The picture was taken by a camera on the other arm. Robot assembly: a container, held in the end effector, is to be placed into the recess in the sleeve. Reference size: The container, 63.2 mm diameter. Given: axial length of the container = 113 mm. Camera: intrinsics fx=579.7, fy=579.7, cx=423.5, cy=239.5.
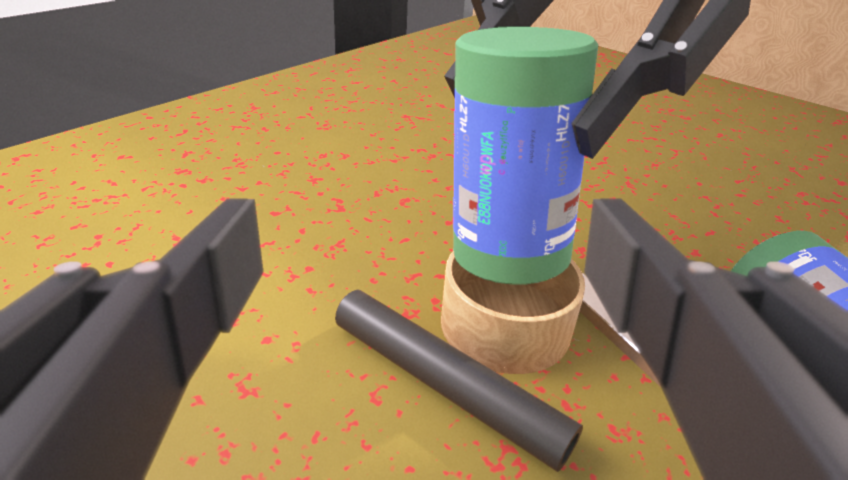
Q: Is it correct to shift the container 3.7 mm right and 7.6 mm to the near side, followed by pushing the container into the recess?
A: No. Swing the container's back end 5° right and 5° to the near side, pivoting on its bottom. Then make that move, and slide it straight in.
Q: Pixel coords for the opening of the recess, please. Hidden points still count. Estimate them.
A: x=515, y=272
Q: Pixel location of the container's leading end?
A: x=511, y=254
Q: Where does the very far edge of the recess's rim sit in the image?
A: x=521, y=237
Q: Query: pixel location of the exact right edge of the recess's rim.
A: x=579, y=284
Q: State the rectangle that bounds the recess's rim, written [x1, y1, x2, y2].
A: [451, 236, 579, 316]
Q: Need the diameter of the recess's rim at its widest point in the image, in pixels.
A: 129 px
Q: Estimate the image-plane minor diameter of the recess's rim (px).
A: 78 px
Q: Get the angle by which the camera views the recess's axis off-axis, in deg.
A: 52°
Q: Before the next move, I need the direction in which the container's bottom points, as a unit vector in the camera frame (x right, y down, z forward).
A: [0.01, 0.87, 0.49]
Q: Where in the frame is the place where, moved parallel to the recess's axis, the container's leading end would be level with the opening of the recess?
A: x=509, y=263
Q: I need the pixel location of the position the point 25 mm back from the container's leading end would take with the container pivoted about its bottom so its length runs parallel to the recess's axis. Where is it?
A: x=518, y=216
